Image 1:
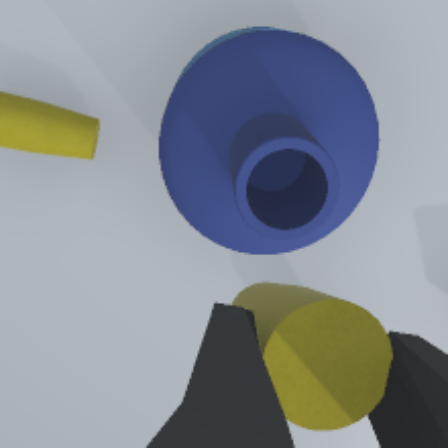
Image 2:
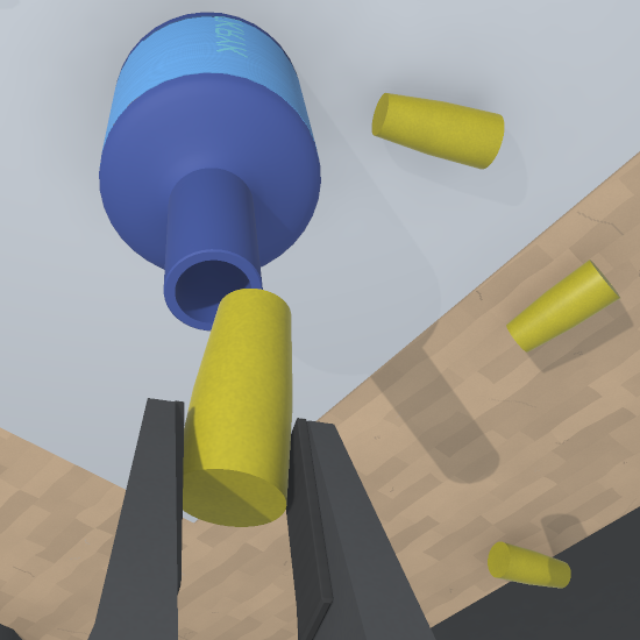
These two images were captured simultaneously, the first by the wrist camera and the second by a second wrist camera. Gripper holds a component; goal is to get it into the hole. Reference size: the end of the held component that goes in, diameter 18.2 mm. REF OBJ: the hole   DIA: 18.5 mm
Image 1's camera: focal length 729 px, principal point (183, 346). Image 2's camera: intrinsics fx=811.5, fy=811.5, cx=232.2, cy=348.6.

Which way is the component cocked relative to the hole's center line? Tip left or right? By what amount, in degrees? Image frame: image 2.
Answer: 9° right
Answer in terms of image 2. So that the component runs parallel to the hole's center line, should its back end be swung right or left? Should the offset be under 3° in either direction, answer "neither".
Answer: right
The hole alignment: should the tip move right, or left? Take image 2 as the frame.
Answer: left
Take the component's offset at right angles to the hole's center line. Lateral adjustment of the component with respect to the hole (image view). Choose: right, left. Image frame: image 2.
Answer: Left
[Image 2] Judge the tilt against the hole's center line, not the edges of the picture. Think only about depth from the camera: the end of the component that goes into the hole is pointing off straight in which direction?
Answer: Toward the camera
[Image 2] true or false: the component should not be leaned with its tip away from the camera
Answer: false
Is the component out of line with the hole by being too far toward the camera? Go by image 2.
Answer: Yes
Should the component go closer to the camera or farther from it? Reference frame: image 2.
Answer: Farther
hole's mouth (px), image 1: (286, 190)
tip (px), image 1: (263, 318)
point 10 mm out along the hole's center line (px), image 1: (291, 200)
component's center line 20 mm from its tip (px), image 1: (289, 338)
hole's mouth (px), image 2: (213, 292)
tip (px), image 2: (254, 313)
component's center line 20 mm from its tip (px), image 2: (242, 396)
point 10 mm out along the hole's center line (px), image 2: (213, 317)
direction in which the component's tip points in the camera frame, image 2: [0.12, -0.77, 0.62]
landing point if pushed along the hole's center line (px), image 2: (246, 227)
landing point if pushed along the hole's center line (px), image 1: (253, 266)
